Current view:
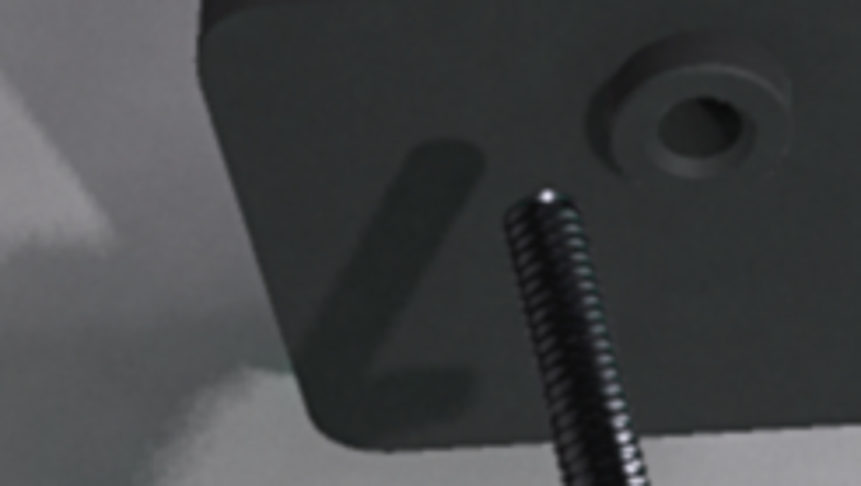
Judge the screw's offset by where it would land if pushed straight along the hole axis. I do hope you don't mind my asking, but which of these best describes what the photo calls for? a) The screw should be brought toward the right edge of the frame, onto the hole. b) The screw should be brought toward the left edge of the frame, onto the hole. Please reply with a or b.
a
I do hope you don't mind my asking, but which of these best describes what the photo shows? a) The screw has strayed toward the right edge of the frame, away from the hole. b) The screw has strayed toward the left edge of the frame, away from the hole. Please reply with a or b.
b
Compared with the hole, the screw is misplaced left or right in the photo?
Left
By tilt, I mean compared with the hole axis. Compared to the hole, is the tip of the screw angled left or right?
Left.
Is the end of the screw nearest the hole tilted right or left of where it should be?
left
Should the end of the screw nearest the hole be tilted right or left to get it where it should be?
right
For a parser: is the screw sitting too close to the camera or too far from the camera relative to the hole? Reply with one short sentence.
It is too close to the camera.
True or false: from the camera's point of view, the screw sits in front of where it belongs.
True
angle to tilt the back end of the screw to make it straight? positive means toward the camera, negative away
+8°
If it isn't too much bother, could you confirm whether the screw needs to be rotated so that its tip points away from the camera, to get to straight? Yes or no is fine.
Yes
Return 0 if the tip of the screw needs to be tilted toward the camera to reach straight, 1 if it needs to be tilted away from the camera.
1
